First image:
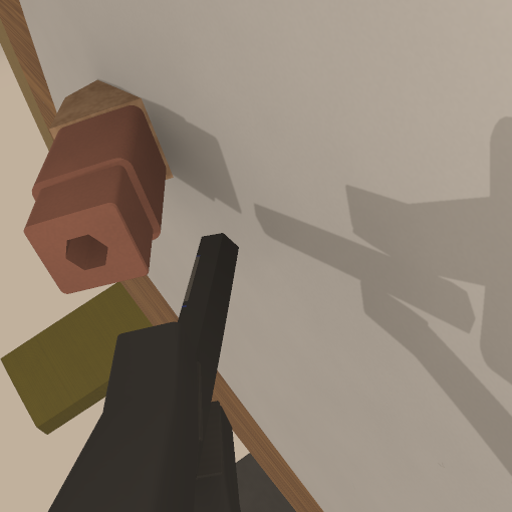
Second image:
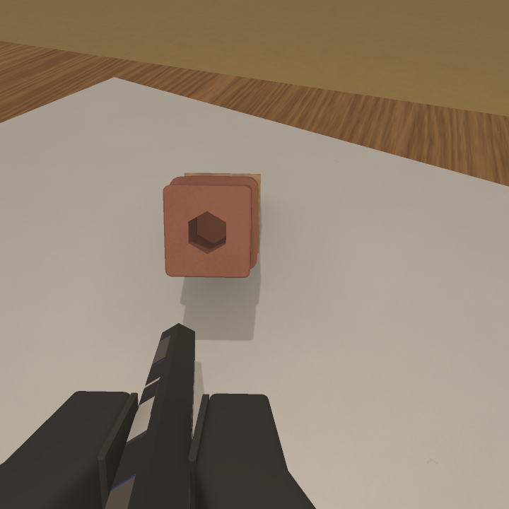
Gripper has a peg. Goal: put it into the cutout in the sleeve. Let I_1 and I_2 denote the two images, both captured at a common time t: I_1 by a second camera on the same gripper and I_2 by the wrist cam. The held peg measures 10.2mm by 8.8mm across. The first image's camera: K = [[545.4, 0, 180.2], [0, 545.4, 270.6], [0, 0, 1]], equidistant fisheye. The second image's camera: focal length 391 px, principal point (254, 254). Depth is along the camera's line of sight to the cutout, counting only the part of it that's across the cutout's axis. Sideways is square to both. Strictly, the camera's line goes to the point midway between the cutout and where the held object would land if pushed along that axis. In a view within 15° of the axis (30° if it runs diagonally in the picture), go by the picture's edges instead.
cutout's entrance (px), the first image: (86, 252)
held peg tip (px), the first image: (217, 250)
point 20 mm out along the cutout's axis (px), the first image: (72, 313)
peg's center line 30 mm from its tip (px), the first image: (197, 339)
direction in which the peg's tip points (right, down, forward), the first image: [0.18, -0.58, 0.80]
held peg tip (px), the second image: (178, 341)
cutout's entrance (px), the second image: (207, 232)
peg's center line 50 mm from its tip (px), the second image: (161, 445)
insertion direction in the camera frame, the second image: [0.00, -0.21, 0.98]
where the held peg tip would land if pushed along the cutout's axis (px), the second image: (179, 339)
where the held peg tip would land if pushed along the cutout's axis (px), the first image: (217, 247)

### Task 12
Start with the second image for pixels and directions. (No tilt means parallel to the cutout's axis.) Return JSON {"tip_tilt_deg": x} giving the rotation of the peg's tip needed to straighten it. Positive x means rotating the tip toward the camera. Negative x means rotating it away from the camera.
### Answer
{"tip_tilt_deg": 9.7}

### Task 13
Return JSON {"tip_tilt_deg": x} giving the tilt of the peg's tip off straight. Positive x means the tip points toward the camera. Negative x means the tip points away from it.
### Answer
{"tip_tilt_deg": -9.7}

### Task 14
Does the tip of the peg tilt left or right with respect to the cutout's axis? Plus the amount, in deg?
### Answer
left, 3.9°

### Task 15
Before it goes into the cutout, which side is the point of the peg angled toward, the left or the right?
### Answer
It's angled toward the left.

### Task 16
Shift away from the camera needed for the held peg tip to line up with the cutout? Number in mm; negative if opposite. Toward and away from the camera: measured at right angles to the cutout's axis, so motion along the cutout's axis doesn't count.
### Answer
-30

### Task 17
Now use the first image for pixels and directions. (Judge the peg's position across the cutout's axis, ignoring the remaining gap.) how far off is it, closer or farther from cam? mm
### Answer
closer, 6 mm

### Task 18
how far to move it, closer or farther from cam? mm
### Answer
farther, 6 mm

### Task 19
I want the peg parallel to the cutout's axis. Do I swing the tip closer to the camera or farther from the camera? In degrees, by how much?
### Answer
closer, 4.5°

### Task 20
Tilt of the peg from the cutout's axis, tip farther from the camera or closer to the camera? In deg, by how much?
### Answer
farther, 4.5°
